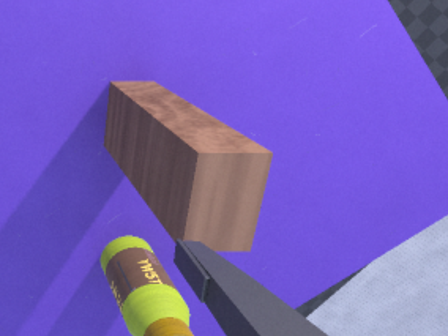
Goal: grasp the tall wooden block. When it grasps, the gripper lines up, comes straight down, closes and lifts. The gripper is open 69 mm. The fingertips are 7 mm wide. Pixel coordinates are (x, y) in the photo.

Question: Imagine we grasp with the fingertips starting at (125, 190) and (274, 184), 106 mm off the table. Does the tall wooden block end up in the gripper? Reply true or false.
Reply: true
